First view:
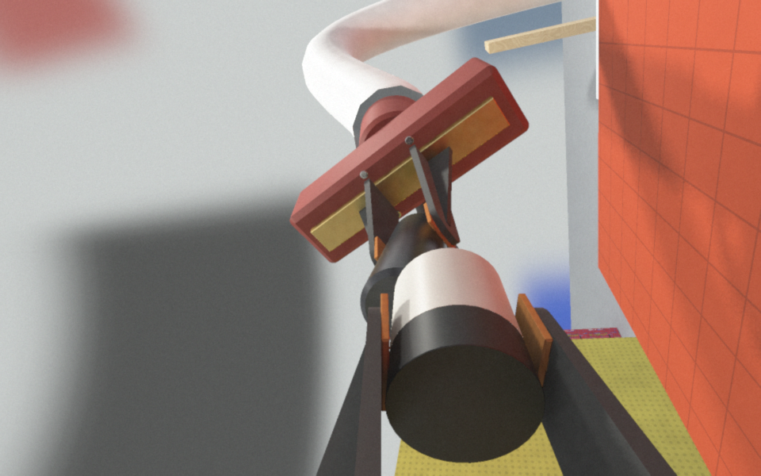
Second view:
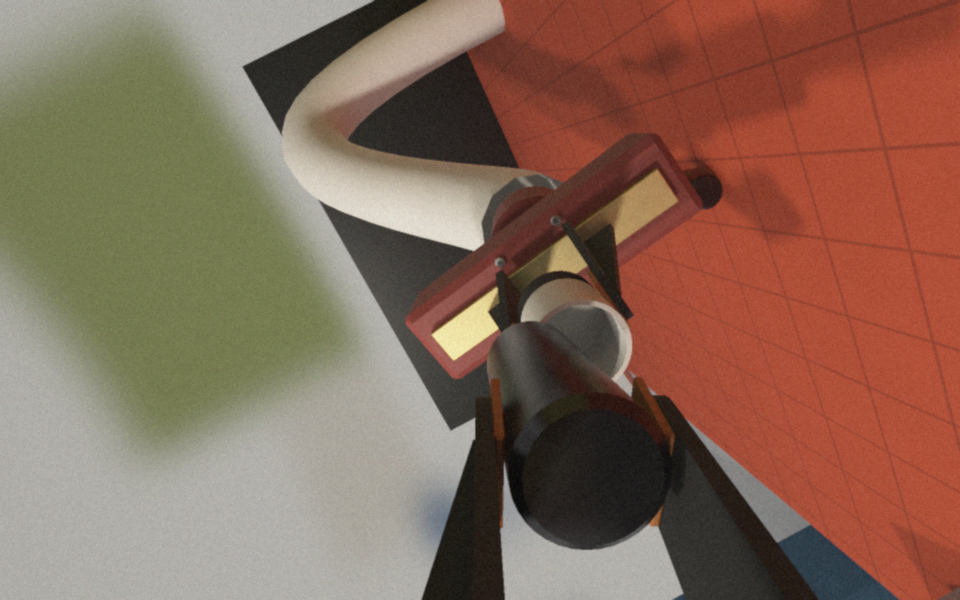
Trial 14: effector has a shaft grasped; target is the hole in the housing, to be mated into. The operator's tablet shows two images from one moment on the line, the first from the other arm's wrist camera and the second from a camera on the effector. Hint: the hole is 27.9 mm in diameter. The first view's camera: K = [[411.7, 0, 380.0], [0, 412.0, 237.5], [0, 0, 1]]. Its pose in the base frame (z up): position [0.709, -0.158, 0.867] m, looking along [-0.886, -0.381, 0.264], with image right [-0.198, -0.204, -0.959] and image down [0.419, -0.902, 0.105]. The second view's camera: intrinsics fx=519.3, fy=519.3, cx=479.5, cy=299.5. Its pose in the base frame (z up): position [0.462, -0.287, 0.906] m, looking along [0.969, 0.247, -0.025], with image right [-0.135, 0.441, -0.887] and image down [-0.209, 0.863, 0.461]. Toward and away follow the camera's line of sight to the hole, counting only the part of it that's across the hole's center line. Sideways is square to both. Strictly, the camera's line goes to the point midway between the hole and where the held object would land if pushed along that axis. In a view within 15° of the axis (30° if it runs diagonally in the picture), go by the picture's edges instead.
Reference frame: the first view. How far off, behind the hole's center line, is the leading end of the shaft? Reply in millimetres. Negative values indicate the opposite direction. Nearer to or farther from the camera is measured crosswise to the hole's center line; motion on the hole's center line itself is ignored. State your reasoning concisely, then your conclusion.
Tip at (399, 308), hole at (448, 296)
Gap along the axis ≈ 4.9 mm
Pushed straight in, it lands at (398, 317)
Its miss has a component of 20.2 px away from the viewer
Scale that way ≈ 2.89 px/mm
Offset = 20.2 / 2.89 = 7.0 mm
So: 7.0

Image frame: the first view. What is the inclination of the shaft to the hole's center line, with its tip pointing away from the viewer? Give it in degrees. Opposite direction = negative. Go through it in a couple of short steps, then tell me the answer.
Tip at (399, 308)
50 mm back along its center line: (415, 255)
If it were straight, that would be at (403, 242)
The difference has a component of 12.9 px away from the viewer
At about 2.15 px/mm, that's 12.9 / 2.15 = 6.0 mm
Its tail end leans asin(6.0 / 50) = 7° that way, so its tip points toward the viewer
So: -7

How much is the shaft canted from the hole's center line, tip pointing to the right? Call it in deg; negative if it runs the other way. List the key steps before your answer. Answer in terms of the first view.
Tip at (399, 308)
50 mm back along its center line: (415, 255)
If it were straight, that would be at (403, 242)
The difference has a component of 11.2 px to the right
At about 2.38 px/mm, that's 11.2 / 2.38 = 4.7 mm
Its tail end leans asin(4.7 / 50) = 5° that way, so its tip points to the left
So: -5
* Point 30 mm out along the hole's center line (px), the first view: (441, 251)
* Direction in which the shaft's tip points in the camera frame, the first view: [-0.18, 0.29, -0.94]
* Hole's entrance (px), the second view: (581, 349)
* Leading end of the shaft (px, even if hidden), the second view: (530, 363)
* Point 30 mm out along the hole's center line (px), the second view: (606, 392)
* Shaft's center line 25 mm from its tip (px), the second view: (543, 387)
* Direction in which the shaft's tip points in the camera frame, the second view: [-0.03, -0.11, 0.99]
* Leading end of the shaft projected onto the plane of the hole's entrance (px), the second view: (528, 357)
